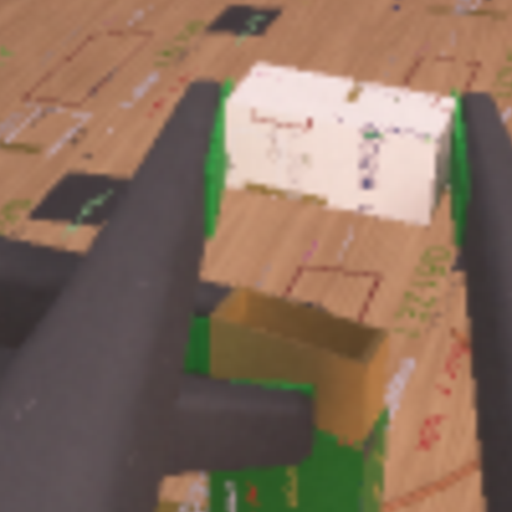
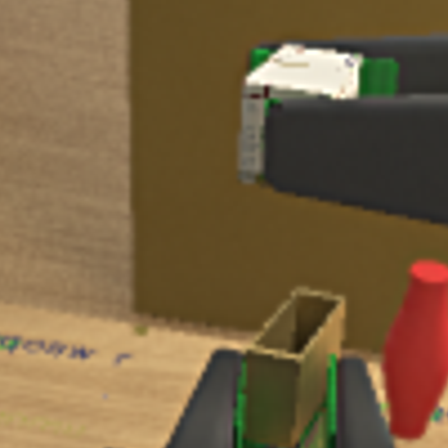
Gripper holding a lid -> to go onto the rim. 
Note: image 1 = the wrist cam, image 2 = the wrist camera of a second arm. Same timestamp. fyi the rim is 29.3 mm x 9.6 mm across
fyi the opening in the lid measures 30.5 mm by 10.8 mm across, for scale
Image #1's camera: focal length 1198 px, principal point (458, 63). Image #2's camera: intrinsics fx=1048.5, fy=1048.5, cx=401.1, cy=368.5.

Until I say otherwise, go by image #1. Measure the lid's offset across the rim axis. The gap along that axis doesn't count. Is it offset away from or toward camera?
Away

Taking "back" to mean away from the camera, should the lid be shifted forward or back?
forward

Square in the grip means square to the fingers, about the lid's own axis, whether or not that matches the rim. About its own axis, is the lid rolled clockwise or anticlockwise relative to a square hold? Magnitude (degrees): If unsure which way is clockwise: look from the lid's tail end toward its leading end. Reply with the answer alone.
16° clockwise

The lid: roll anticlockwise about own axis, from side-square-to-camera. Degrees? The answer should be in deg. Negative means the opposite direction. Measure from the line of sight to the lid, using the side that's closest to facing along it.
-16

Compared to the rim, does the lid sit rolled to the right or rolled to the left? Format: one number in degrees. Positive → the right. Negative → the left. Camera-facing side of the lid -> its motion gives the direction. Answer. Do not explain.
7
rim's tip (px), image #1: (300, 323)
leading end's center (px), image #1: (339, 184)
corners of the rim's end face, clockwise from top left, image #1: (237, 284), (390, 331), (367, 366), (209, 316)
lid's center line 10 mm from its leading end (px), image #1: (341, 131)
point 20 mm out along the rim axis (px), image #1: (303, 228)
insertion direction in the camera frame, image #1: [-0.09, 0.88, 0.47]
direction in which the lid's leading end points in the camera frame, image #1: [-0.09, 0.88, 0.47]
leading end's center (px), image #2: (299, 160)
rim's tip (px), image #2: (299, 321)
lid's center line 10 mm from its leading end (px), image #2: (304, 102)
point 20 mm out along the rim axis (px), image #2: (308, 215)
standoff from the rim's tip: 0.028 m
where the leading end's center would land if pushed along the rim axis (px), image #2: (287, 308)
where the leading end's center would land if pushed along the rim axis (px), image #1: (333, 318)

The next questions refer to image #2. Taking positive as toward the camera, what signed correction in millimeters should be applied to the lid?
+5 mm
